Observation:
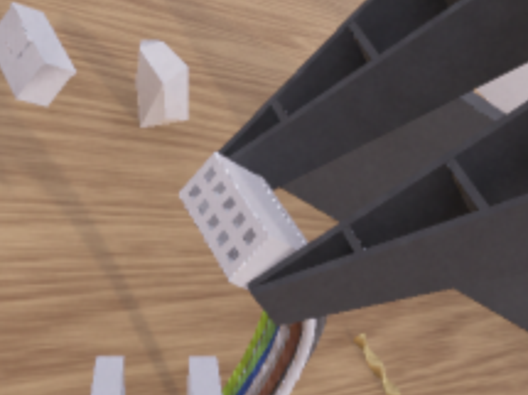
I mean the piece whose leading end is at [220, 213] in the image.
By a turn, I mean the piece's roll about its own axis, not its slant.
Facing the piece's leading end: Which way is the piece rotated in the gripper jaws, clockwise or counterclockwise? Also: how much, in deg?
counterclockwise, 6.6°
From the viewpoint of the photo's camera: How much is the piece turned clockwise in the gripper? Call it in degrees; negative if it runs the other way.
-6.6
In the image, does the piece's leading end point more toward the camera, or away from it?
toward
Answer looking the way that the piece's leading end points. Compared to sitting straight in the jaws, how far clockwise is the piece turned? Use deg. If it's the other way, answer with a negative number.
6.6
